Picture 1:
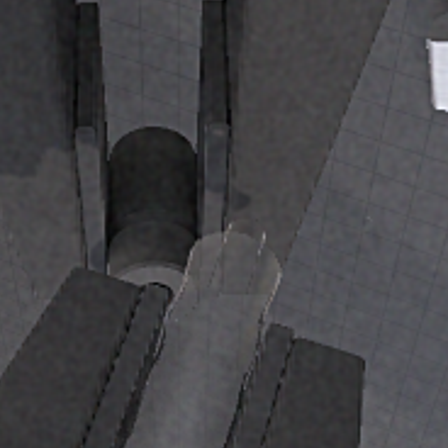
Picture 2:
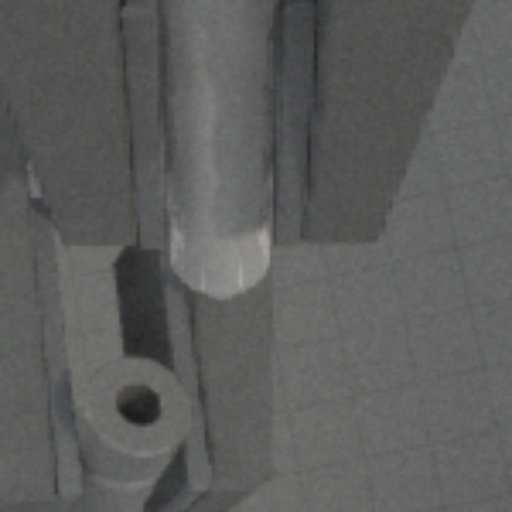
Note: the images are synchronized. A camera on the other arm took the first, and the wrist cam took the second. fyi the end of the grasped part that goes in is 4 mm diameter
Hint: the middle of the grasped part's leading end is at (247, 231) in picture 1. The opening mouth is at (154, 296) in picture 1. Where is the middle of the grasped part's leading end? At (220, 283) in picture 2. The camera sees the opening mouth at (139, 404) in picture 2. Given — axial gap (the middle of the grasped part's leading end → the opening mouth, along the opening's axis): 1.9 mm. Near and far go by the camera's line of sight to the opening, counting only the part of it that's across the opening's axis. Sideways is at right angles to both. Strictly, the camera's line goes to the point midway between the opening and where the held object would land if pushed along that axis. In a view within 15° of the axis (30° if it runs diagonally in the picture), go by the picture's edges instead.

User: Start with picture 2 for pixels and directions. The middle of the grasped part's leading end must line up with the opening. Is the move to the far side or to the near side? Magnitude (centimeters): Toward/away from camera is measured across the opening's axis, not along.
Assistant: 1.54 cm to the near side
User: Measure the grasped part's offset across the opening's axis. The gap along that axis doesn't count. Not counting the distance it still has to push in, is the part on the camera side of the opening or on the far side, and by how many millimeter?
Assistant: On the far side, 15.4 mm.
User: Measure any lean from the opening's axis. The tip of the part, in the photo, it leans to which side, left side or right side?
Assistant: right
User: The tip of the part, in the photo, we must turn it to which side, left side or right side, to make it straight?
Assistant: left
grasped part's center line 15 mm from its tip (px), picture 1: (212, 334)
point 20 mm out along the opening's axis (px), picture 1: (155, 441)
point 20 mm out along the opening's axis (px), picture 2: (195, 300)
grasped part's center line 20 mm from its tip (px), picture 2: (219, 163)
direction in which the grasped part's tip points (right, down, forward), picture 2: [0.04, 0.40, 0.91]
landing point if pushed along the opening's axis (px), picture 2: (215, 293)
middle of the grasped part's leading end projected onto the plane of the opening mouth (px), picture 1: (246, 218)
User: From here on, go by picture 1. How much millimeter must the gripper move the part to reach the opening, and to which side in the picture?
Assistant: 10.3 mm to the left
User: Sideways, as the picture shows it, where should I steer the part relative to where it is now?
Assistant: Further left
